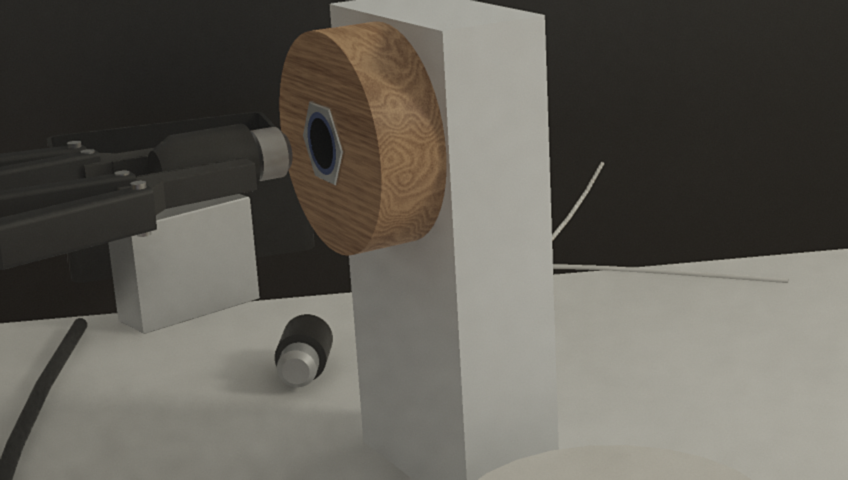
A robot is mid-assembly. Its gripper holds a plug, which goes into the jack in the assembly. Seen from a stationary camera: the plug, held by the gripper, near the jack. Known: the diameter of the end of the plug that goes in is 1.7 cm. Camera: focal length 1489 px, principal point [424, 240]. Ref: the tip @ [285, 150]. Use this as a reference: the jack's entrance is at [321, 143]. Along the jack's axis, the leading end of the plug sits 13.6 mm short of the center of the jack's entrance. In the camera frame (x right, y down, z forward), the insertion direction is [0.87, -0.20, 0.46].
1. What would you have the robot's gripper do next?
It's lined up and straight, so slide it straight in.
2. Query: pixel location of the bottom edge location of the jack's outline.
[326, 169]
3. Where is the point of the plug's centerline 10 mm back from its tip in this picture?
[257, 155]
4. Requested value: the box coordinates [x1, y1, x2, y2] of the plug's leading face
[277, 133, 292, 168]
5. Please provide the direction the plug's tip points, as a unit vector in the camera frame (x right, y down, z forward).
[0.87, -0.19, 0.46]
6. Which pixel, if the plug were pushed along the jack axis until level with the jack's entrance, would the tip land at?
[321, 143]
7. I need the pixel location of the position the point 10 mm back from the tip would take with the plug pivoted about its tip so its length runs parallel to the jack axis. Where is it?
[257, 155]
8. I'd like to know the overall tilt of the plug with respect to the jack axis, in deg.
1
